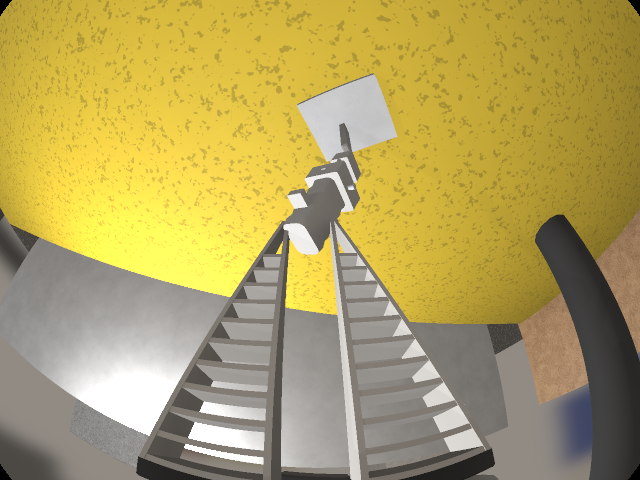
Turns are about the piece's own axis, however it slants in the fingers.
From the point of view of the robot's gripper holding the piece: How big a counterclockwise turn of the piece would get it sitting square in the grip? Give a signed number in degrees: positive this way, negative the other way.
-28
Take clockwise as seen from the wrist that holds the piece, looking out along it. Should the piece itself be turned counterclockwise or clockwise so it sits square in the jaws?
Clockwise
